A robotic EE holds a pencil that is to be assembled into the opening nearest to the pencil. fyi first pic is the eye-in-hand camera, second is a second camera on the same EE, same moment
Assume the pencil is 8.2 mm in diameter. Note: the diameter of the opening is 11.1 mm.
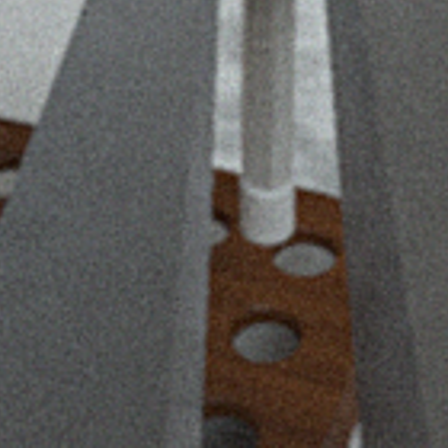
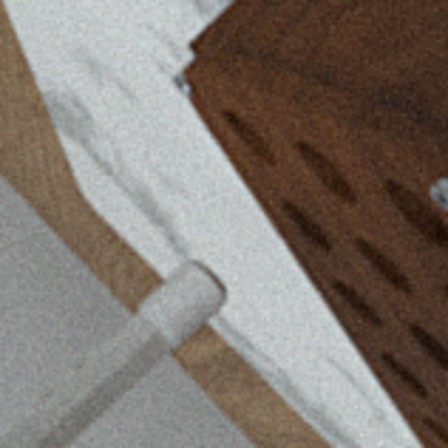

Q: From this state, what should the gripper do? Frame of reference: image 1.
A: Swing the pencil's back end 3 degrees away from the viewer, pivoting on its leading end. Then guide it straight in.
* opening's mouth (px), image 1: (266, 332)
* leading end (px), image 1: (266, 229)
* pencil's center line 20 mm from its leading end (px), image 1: (267, 121)
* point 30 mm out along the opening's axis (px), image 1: (266, 171)
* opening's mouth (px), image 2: (324, 173)
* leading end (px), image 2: (211, 277)
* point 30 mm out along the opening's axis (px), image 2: (154, 326)
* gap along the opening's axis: 20 mm
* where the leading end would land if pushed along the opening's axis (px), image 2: (326, 173)
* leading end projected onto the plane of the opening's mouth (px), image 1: (266, 335)

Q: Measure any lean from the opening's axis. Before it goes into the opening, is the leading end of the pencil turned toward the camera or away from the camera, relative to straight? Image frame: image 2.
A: away

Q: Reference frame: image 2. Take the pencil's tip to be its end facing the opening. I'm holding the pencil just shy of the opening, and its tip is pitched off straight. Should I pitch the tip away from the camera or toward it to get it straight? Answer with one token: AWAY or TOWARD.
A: TOWARD
